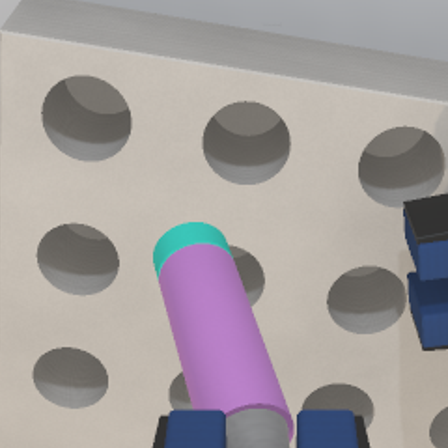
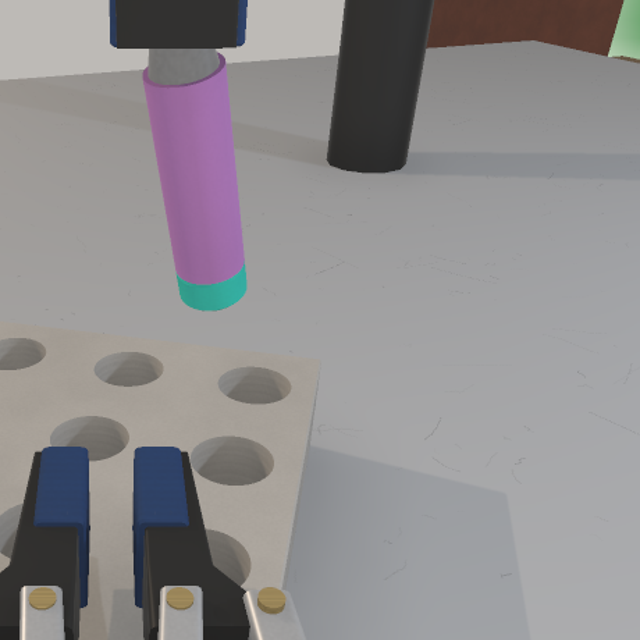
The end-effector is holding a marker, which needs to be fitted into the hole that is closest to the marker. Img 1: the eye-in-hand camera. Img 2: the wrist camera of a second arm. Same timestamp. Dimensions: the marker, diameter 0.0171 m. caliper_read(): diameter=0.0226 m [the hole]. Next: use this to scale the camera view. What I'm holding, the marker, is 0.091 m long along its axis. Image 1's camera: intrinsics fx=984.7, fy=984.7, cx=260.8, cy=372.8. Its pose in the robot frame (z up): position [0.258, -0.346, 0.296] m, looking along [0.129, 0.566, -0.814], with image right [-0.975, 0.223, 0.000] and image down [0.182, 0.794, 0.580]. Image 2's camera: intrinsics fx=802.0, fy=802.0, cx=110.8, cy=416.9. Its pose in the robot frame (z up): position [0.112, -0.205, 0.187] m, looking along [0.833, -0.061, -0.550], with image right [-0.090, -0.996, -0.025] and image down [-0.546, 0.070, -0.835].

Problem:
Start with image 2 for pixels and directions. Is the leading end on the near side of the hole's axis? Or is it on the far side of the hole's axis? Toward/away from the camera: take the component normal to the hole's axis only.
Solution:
far side
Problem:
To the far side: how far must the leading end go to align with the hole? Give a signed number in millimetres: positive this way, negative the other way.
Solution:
-12.1
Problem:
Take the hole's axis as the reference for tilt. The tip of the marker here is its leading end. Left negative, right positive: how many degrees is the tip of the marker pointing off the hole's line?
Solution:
8.0°
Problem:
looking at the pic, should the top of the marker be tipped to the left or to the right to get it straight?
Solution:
right
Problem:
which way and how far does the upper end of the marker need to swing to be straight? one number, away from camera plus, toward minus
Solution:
+14.0°
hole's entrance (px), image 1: [246, 144]
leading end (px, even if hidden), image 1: [189, 251]
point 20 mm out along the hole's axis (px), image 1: [245, 177]
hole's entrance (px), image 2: [231, 459]
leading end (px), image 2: [213, 292]
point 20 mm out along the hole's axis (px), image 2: [236, 397]
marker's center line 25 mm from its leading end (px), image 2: [202, 207]
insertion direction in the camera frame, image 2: [0.02, 0.83, 0.55]
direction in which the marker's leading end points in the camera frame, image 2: [0.20, 0.68, 0.71]
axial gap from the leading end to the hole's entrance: 43.6 mm
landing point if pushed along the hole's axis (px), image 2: [206, 433]
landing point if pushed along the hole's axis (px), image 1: [199, 170]
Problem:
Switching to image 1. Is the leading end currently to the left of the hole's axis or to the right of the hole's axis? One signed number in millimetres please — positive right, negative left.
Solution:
-11.4
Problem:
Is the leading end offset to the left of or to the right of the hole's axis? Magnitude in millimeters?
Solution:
left, 11.4 mm
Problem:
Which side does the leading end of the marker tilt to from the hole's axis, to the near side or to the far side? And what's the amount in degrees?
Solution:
near side, 7.0°
